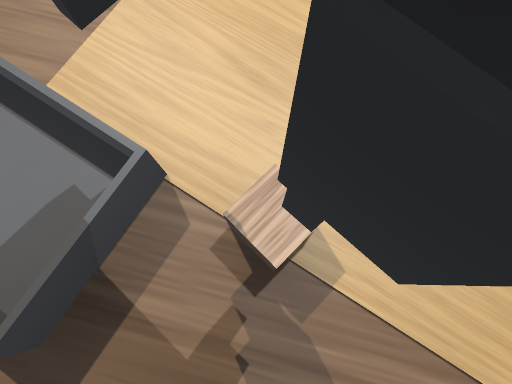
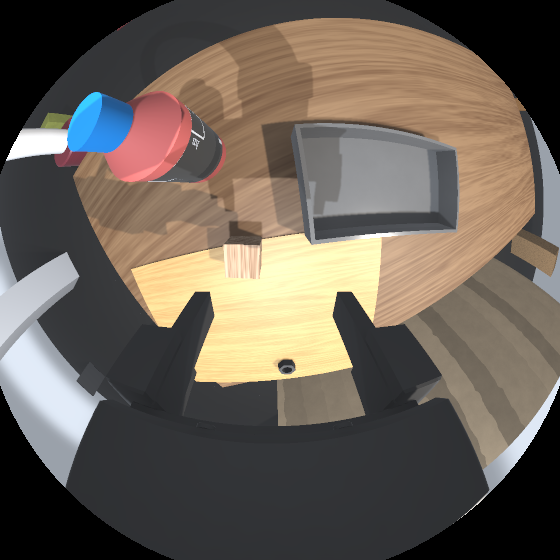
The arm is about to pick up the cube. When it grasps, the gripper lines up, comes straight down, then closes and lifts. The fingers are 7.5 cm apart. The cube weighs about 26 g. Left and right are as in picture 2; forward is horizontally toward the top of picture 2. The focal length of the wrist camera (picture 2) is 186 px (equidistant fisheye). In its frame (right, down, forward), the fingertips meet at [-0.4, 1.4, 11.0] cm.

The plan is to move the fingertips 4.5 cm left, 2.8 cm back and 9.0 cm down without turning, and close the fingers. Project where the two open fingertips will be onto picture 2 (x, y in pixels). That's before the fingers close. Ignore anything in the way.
[202, 279] and [267, 280]

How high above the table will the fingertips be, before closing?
2.0 cm

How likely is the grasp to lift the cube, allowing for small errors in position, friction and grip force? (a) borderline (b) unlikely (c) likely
b

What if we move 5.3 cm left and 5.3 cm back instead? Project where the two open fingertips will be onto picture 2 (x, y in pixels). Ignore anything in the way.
[169, 353] and [254, 361]

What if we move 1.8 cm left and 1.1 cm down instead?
[193, 294] and [303, 295]

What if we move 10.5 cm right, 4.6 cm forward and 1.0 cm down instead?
[382, 226] and [451, 239]

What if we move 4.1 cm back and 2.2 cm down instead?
[229, 329] and [319, 329]

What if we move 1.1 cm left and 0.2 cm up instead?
[195, 304] and [317, 305]

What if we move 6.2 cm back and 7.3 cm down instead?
[240, 313] and [308, 313]

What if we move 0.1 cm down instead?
[213, 302] and [333, 302]

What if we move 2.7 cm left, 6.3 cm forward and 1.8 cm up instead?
[135, 208] and [298, 194]
